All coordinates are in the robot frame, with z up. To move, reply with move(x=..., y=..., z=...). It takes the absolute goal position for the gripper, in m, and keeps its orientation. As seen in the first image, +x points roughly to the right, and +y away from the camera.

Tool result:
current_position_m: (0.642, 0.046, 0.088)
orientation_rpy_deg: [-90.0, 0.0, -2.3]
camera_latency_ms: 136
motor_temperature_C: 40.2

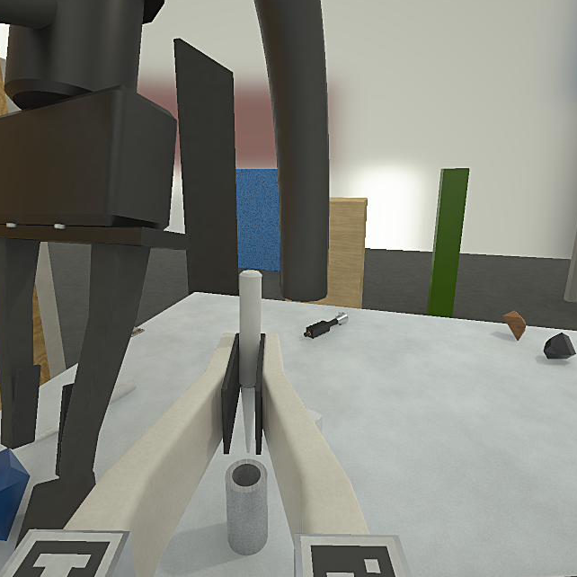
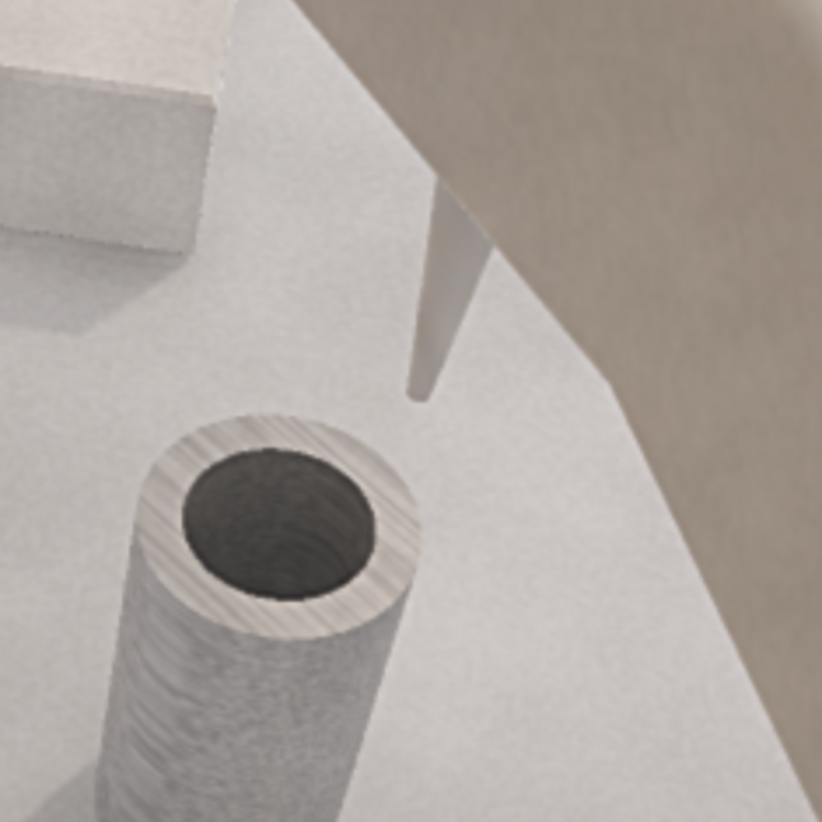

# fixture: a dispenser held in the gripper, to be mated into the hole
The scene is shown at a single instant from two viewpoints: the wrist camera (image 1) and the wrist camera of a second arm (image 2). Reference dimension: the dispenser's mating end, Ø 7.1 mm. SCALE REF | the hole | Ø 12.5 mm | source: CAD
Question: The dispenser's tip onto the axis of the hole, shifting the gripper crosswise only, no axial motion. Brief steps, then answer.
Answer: Now at (0.642, 0.046, 0.088)
Move by (-0.001, 0.007, 0.000)
x: 0.642 - 0.001 = 0.641
y: 0.046 + 0.007 = 0.053
z: 0.088 + 0.000 = 0.088
So: move(x=0.641, y=0.053, z=0.088)
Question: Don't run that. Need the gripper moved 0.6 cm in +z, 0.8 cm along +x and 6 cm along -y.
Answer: move(x=0.650, y=-0.014, z=0.094)
